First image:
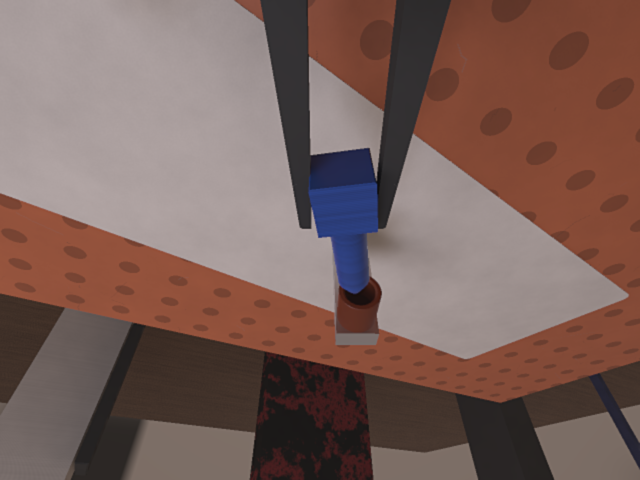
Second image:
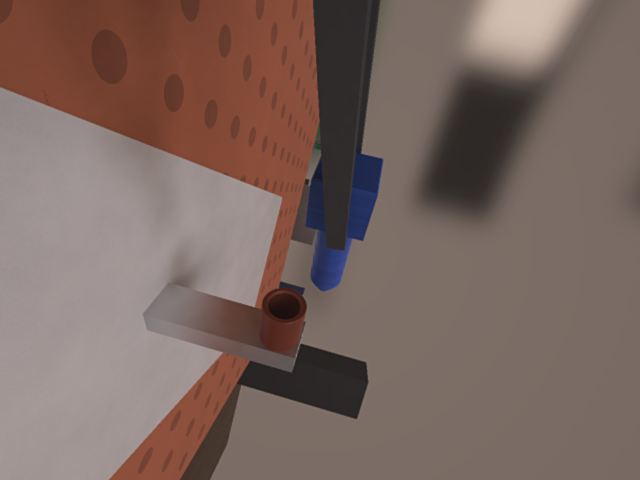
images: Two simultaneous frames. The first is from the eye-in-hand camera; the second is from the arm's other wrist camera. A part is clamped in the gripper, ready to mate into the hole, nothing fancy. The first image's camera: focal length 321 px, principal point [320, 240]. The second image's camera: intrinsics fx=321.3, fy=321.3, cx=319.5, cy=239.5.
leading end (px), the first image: [354, 288]
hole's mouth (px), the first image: [360, 290]
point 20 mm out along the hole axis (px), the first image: [363, 269]
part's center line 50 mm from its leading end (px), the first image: [345, 209]
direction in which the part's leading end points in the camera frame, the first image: [0.14, 0.68, 0.72]
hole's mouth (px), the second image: [284, 304]
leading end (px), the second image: [323, 286]
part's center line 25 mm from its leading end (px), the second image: [330, 253]
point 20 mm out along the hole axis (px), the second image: [288, 279]
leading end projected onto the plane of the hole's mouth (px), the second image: [313, 323]
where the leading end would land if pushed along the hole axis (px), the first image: [350, 319]
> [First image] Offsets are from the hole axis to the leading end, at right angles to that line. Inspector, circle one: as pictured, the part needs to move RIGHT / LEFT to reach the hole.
Right
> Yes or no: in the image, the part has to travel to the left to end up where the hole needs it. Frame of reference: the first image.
No
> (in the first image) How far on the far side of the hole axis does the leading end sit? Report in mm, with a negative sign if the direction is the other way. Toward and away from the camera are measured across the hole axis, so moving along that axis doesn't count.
-19.1
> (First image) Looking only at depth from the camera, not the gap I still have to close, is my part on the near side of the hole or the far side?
It's on the near side.
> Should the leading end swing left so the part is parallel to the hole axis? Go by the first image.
yes
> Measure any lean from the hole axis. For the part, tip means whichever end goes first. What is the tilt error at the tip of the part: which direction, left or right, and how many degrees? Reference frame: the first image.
Right, 8°
